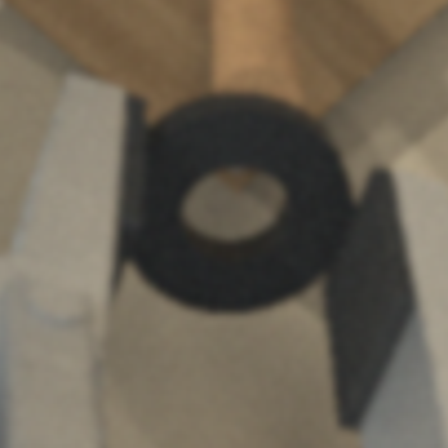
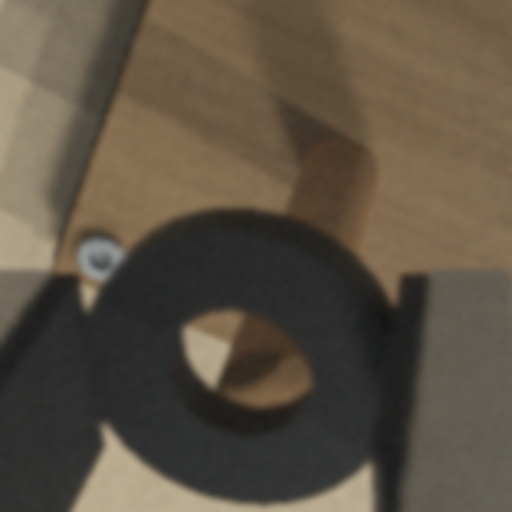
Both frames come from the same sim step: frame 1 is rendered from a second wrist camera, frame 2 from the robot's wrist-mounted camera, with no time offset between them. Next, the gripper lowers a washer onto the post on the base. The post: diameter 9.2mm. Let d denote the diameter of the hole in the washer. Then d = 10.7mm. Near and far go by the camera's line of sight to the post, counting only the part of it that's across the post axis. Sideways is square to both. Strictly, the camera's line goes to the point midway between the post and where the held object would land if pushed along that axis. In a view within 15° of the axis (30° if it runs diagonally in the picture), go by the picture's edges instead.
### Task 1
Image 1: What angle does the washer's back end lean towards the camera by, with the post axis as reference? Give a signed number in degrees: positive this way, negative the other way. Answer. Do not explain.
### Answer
0

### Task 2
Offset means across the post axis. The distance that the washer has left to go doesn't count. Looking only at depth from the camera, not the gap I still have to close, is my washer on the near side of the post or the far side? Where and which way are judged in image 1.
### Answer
It's on the far side.

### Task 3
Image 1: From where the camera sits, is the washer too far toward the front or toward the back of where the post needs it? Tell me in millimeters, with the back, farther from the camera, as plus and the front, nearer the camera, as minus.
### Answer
+7.2 mm

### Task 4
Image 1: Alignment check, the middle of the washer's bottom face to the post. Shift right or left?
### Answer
right

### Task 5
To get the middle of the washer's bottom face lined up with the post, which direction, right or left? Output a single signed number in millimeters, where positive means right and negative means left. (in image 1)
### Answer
+3.1
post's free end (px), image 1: (257, 106)
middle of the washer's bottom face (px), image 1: (232, 193)
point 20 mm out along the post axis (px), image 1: (264, 204)
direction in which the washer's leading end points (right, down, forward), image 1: [-0.09, -0.45, 0.89]
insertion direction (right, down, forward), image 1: [0.00, -0.46, 0.89]
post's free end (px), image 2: (269, 398)
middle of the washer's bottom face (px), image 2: (253, 346)
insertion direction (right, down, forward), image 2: [0.00, -0.42, 0.91]
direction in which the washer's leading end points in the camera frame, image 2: [0.08, -0.45, 0.89]
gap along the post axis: 5.2 mm
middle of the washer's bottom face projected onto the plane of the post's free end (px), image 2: (265, 315)
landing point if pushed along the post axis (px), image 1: (231, 168)

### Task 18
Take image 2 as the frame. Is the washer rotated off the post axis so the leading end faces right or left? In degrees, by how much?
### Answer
right, 4°
